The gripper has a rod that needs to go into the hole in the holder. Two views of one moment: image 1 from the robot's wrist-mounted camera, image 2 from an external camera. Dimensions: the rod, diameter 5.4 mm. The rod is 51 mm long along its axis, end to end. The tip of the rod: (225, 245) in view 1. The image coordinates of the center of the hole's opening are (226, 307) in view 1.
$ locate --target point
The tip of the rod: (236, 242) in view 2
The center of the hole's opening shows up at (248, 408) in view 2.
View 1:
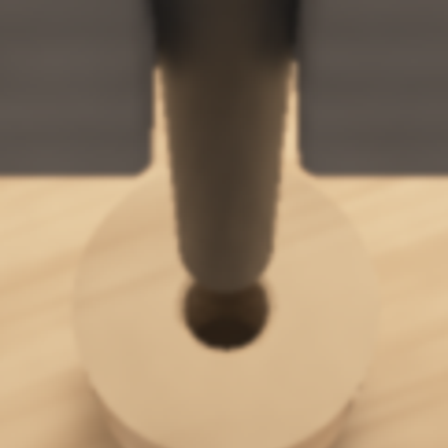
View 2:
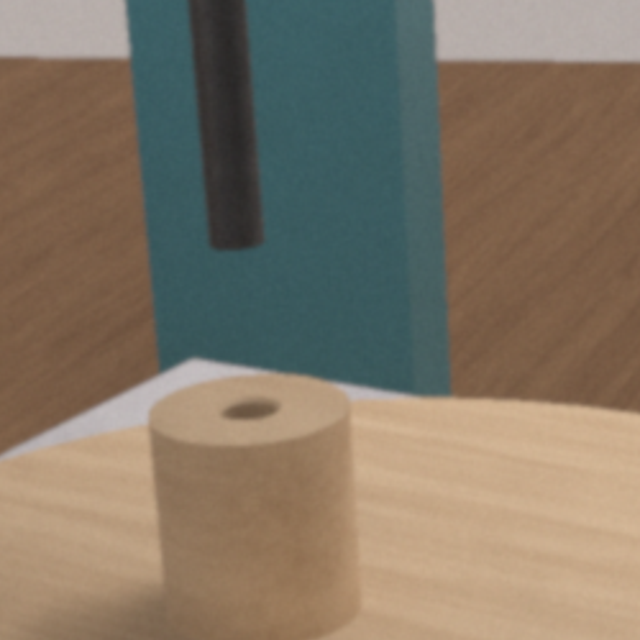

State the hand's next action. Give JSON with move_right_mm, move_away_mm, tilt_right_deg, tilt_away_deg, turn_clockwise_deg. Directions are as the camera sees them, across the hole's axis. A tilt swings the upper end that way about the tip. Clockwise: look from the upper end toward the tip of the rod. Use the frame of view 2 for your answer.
{"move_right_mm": -0.1, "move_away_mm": -0.1, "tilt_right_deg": 0, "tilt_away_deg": 0, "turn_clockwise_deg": 0}
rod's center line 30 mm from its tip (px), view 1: (225, 80)
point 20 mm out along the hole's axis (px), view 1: (226, 234)
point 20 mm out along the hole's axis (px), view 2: (233, 212)
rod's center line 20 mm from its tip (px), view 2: (219, 35)
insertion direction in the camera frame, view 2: [0.10, 0.93, 0.36]
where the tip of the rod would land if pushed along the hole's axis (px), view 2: (249, 408)
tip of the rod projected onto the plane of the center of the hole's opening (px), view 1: (225, 305)
